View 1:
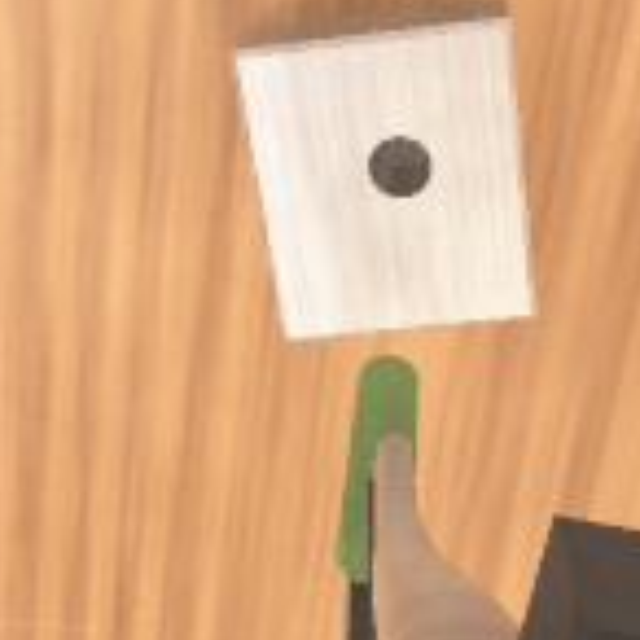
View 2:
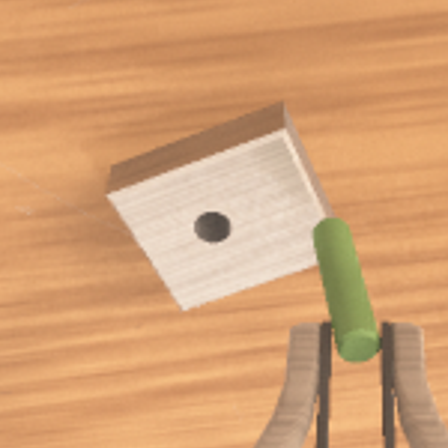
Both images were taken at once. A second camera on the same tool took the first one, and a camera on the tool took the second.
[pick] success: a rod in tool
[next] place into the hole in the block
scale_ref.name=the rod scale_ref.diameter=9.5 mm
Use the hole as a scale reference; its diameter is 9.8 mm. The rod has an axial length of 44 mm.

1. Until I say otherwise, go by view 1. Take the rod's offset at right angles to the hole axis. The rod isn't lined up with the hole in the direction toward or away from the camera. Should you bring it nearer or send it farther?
Nearer
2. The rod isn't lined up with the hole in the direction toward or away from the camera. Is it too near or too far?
Too far
